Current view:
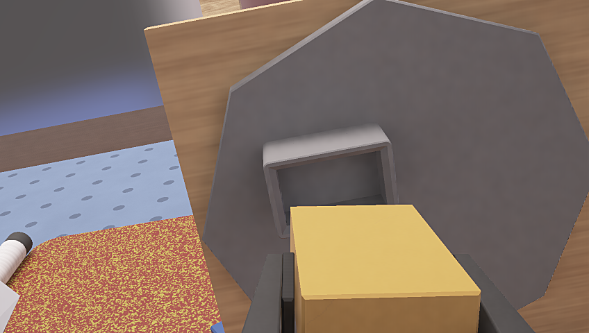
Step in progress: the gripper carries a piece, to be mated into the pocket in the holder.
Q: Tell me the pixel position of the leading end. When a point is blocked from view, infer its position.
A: x=350, y=235
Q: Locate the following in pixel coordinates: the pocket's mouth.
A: x=333, y=191
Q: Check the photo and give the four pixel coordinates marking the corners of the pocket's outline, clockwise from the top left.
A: x=275, y=172, x=381, y=152, x=388, y=209, x=287, y=228
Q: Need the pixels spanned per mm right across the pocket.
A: 3.1
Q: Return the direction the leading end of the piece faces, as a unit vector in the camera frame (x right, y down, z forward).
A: [-0.05, -0.24, 0.97]
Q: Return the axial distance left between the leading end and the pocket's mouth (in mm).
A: 42.8 mm
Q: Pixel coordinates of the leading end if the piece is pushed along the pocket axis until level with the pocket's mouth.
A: x=329, y=172
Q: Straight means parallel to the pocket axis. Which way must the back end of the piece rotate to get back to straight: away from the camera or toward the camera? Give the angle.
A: Away from the camera, 6.8°
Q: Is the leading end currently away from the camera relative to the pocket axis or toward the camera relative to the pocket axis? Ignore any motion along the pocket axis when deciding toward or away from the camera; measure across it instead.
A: toward
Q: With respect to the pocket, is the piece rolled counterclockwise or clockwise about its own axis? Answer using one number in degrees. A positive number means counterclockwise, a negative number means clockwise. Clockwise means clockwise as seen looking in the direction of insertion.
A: -10.2
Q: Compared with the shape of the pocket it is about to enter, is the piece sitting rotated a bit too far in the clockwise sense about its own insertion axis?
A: Yes
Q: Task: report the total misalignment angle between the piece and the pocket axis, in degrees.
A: 6.9 degrees
